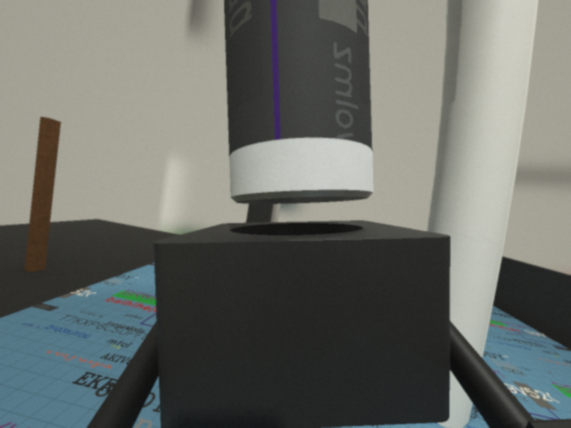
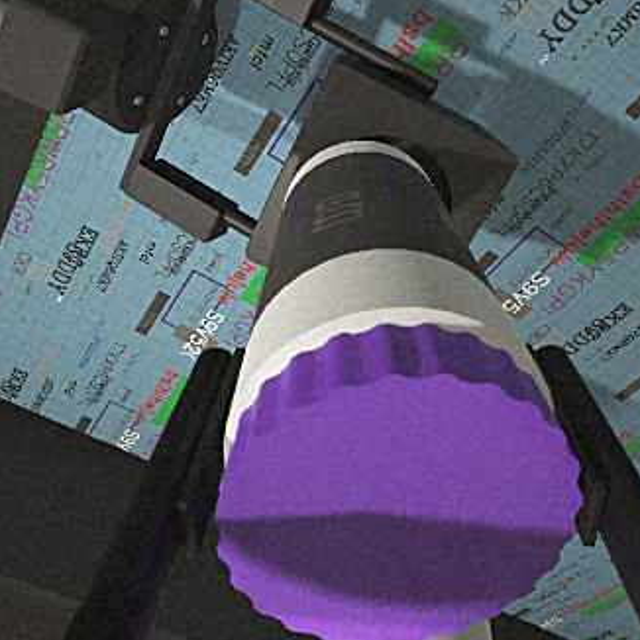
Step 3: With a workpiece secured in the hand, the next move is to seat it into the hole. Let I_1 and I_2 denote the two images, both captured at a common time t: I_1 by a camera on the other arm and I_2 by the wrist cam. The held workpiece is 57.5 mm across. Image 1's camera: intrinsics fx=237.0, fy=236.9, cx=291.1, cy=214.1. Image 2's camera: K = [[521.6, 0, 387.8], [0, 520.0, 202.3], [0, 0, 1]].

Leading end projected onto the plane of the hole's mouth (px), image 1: (301, 228)
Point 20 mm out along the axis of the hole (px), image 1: (295, 183)
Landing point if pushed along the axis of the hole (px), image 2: (360, 202)
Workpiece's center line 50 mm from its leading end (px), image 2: (369, 275)
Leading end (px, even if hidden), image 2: (361, 213)

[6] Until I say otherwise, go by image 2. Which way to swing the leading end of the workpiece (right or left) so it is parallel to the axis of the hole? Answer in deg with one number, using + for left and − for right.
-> -1.5

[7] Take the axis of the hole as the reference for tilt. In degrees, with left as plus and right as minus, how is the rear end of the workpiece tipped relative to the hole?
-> -1.5°
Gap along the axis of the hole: 11.7 mm
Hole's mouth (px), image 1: (296, 227)
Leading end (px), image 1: (301, 201)
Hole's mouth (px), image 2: (379, 206)

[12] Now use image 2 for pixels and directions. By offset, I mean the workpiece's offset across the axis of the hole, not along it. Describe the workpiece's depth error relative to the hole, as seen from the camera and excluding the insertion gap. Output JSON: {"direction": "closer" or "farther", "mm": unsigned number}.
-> {"direction": "closer", "mm": 2.5}

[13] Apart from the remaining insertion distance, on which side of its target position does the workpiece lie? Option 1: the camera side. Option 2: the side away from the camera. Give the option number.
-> 1
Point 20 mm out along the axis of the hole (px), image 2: (383, 225)
